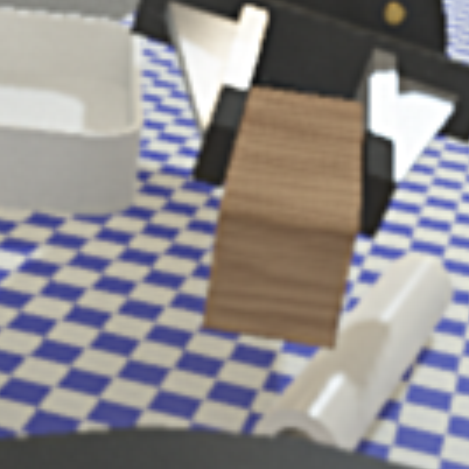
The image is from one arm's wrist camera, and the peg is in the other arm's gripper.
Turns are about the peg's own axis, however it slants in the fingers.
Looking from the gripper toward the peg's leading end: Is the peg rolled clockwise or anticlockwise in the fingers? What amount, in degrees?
10° clockwise

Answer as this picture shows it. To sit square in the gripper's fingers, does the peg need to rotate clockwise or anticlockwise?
Clockwise

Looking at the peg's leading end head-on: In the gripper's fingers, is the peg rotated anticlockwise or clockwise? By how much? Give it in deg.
10° anticlockwise
